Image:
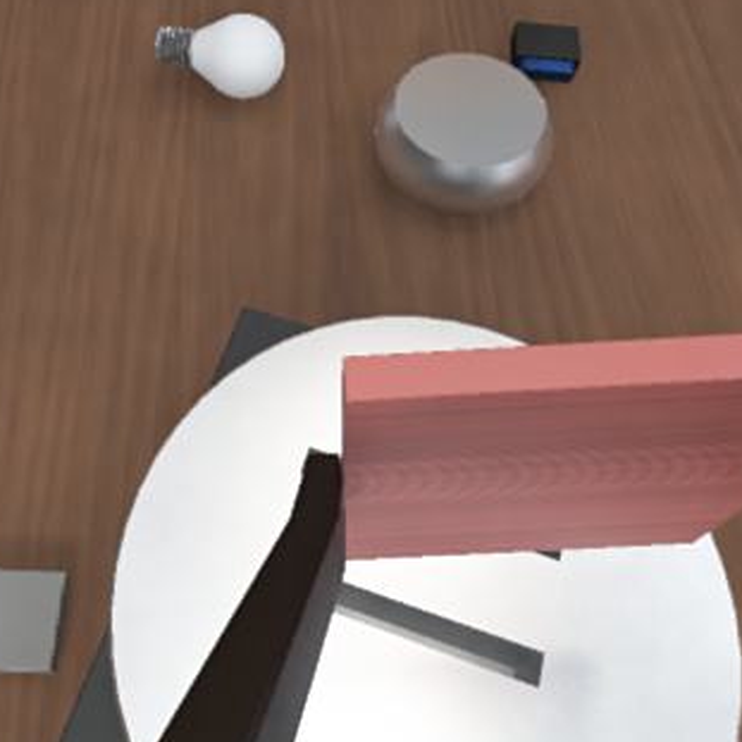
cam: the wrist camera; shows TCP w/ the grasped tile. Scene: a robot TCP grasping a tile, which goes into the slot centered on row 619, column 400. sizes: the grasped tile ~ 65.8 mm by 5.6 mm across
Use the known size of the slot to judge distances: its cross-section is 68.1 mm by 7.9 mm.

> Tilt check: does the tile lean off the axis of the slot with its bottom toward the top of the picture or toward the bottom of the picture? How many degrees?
down, 0.1°
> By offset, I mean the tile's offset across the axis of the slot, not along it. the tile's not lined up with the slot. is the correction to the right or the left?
to the left
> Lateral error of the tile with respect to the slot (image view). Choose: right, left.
Right
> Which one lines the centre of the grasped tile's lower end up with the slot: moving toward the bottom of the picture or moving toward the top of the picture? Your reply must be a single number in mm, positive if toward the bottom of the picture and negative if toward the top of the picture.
6
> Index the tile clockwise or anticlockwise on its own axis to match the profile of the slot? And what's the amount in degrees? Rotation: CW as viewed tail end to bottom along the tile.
clockwise, 21.2°
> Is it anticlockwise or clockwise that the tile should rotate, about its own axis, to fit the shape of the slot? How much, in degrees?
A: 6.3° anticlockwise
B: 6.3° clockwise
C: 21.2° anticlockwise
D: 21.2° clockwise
D
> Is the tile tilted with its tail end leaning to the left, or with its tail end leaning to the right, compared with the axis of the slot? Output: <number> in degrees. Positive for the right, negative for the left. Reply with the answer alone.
-3.0
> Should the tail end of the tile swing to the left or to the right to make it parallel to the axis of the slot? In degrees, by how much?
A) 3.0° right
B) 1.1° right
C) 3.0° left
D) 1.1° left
A
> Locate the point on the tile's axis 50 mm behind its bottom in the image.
(575,448)
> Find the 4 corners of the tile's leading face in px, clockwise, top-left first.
(340,532), (684,513), (693,543), (342,562)
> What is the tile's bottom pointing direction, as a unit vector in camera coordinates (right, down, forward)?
[0.05, 0.53, 0.85]
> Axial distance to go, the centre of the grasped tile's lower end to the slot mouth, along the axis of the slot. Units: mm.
Can't tell exactly when looking along the axis: roughly 47 to 71 mm. A look from the side would settle it.
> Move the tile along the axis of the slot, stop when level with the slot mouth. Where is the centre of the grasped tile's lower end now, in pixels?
(465,592)
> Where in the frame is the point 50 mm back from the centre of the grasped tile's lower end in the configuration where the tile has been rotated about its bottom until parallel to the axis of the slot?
(594,448)
